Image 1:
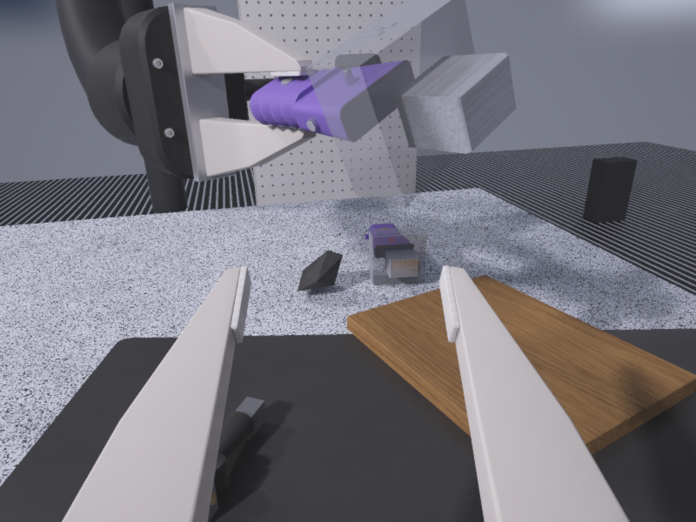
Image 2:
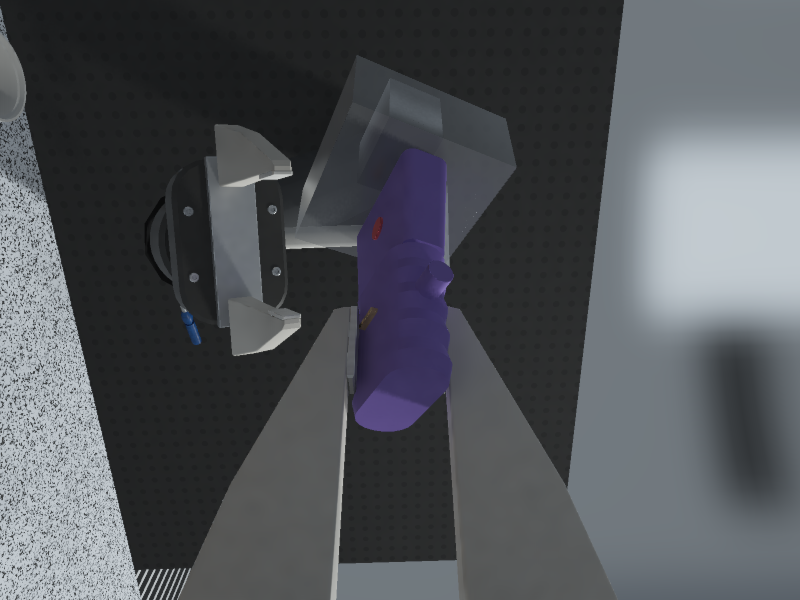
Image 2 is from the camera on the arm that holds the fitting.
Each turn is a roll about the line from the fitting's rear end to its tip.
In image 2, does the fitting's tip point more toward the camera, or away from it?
Away

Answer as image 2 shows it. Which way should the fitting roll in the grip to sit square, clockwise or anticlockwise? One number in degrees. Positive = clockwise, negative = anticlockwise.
-24.2

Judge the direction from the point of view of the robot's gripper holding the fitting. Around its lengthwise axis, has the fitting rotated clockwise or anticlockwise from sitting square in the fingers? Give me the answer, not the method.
Clockwise
